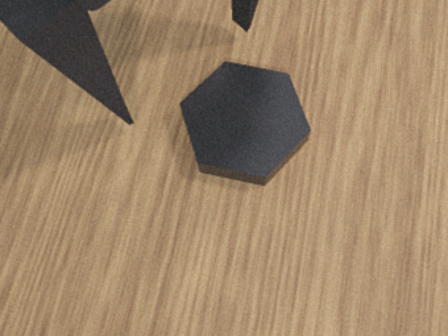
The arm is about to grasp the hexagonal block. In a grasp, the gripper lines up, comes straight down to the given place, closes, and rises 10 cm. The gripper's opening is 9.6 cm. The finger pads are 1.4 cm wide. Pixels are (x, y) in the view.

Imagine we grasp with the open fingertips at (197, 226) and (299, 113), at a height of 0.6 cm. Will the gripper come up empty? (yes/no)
yes
